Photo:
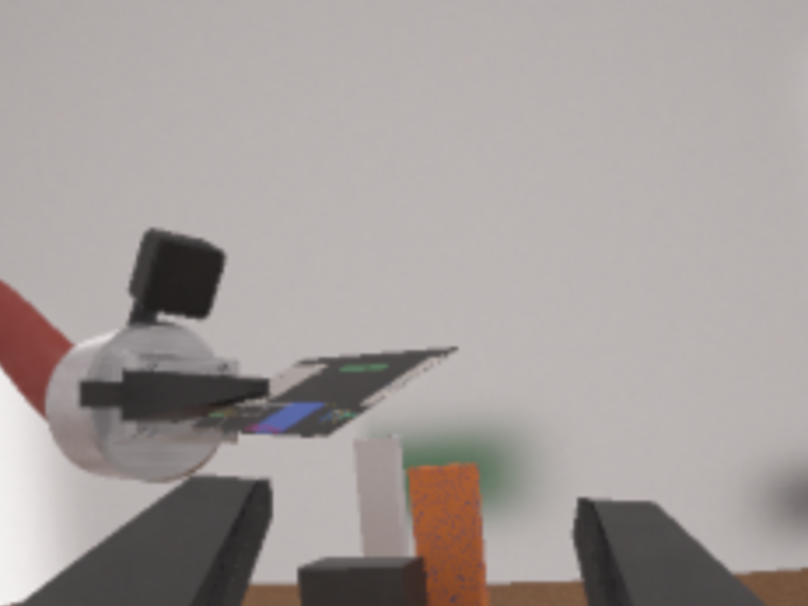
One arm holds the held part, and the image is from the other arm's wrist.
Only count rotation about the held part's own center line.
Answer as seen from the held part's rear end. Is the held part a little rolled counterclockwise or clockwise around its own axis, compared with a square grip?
Clockwise

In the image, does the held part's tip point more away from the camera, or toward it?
Toward

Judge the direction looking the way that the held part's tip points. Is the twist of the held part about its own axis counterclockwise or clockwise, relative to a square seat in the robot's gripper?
Clockwise
